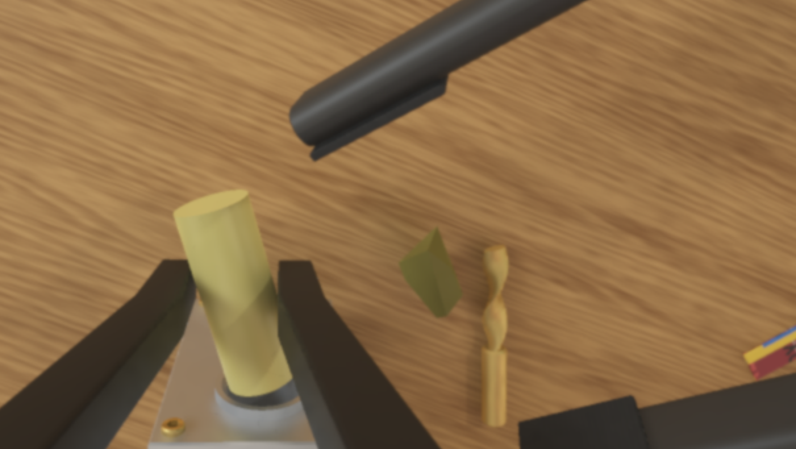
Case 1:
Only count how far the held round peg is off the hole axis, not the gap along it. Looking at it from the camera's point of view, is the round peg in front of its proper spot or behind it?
front

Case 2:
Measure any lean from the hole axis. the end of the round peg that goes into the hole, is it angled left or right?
right
